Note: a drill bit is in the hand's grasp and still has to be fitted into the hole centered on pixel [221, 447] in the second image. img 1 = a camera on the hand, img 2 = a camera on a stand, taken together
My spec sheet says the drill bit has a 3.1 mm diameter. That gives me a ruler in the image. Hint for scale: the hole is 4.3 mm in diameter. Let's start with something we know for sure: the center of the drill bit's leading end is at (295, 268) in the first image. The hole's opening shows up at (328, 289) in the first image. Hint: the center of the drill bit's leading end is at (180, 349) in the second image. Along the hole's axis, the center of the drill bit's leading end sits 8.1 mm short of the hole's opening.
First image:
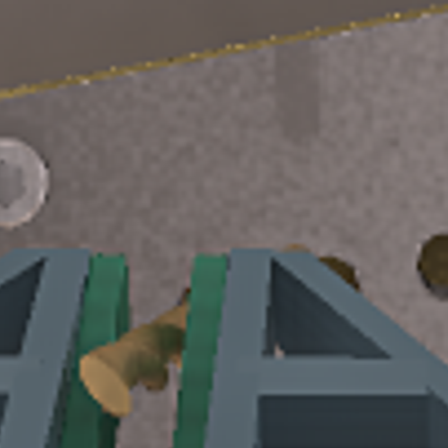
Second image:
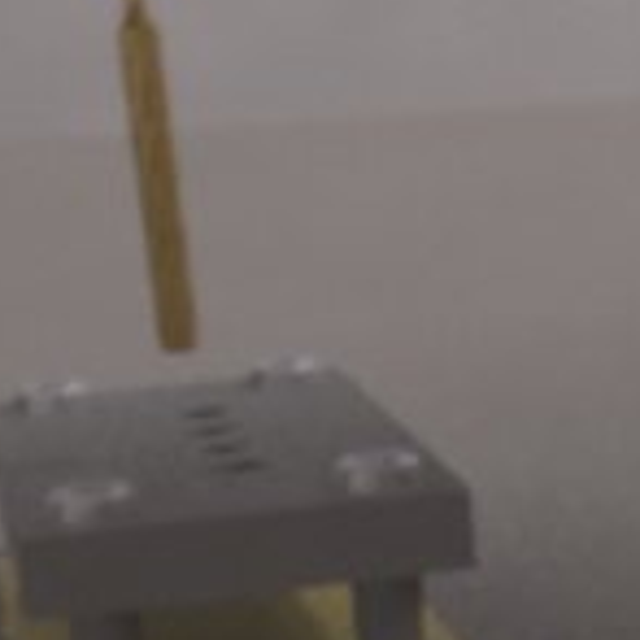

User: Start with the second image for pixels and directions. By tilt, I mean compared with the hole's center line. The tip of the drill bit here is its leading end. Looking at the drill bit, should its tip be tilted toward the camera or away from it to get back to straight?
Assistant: toward
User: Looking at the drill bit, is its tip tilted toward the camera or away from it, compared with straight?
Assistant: away
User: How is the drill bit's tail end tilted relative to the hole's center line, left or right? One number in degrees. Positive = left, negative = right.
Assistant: 2.4
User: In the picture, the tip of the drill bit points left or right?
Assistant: right
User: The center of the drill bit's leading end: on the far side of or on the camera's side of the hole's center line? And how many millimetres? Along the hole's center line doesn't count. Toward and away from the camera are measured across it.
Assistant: Camera's side, 2 mm
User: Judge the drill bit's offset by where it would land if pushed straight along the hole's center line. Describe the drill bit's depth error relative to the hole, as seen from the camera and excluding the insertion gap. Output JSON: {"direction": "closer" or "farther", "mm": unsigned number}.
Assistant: {"direction": "closer", "mm": 2}
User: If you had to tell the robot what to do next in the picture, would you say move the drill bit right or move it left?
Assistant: I'd say move it right.
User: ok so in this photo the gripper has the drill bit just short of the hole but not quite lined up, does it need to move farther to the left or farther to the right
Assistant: farther to the right
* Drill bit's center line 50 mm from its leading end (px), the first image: (130, 370)
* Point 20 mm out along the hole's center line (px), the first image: (318, 333)
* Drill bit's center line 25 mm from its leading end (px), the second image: (136, 20)
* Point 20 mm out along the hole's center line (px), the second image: (199, 187)
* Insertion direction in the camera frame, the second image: [0.06, 0.99, 0.15]
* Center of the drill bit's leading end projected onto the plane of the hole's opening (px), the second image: (189, 454)
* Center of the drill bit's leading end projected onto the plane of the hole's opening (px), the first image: (300, 254)
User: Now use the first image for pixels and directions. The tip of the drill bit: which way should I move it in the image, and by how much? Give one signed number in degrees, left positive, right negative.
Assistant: 6.1°
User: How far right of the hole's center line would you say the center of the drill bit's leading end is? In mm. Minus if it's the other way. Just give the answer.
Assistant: -2
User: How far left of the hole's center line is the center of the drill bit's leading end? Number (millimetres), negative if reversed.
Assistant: 2
